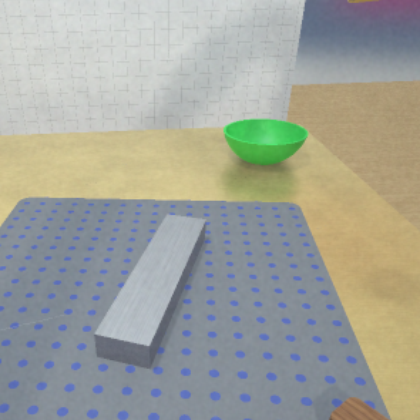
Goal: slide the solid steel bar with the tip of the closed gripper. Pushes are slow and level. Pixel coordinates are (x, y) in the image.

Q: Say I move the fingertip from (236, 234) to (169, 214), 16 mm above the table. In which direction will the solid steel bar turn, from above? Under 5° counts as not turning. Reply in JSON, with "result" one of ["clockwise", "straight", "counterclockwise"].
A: {"result": "counterclockwise"}
